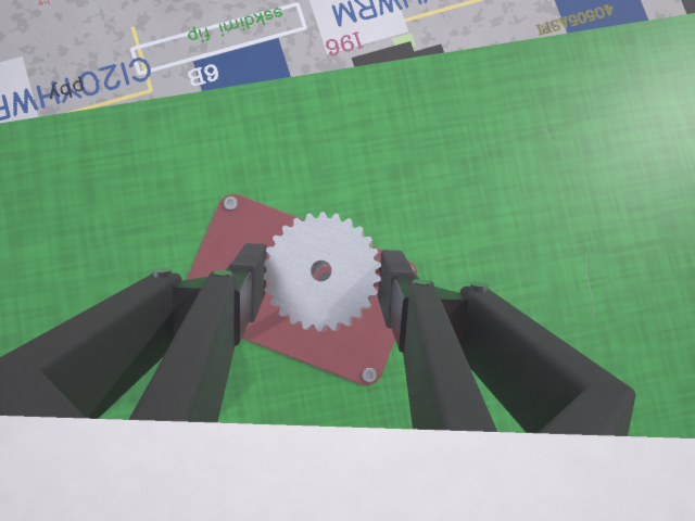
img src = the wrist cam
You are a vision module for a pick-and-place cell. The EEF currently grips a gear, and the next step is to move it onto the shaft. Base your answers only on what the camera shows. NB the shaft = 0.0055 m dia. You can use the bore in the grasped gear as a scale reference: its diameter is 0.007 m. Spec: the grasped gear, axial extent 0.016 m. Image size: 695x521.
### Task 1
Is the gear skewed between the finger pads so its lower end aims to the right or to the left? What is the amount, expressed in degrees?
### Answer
6° right
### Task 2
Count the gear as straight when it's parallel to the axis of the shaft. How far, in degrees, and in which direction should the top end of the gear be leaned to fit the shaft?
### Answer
6° to the right
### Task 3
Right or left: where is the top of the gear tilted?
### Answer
left
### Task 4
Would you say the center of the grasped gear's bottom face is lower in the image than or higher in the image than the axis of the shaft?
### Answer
Higher
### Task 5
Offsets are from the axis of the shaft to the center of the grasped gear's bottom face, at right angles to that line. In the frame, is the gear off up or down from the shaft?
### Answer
up
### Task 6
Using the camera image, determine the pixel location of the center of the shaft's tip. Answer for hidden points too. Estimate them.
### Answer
(326, 279)
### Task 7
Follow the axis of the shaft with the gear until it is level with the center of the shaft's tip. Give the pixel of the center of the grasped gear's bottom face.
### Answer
(326, 276)
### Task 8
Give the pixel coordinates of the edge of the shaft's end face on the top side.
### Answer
(326, 271)
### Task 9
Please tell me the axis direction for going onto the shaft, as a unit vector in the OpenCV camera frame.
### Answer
[-0.04, 0.13, 0.99]
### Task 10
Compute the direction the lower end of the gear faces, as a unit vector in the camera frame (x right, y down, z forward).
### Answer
[0.06, 0.13, 0.99]
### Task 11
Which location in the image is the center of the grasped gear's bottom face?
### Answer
(326, 276)
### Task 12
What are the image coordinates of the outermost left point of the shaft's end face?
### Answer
(318, 278)
